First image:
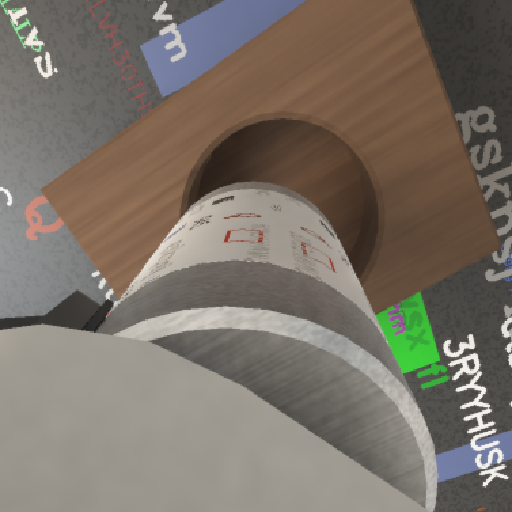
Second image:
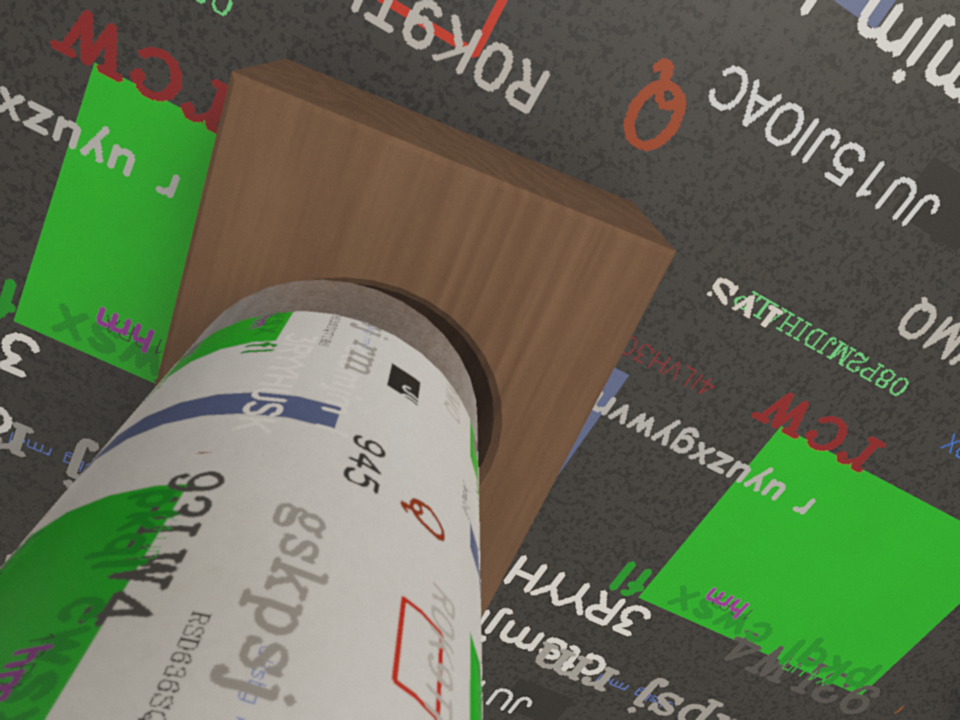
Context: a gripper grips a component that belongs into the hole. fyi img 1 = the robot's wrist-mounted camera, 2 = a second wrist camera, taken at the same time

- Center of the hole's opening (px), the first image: [282, 229]
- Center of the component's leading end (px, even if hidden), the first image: [254, 277]
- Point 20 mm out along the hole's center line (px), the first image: [283, 240]
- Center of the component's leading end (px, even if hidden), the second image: [332, 414]
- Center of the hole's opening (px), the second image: [351, 421]
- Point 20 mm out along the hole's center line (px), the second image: [338, 466]
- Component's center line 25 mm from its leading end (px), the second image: [308, 483]
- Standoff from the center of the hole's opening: 2.34 cm
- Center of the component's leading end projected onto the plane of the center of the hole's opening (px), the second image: [349, 366]
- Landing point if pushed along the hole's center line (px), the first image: [255, 261]
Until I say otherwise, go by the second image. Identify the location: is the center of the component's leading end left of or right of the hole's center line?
Left
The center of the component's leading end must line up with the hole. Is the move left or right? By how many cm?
Right, 0.45 cm
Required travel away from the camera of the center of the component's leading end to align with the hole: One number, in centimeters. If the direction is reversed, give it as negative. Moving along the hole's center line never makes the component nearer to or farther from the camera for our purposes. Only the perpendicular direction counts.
1.42
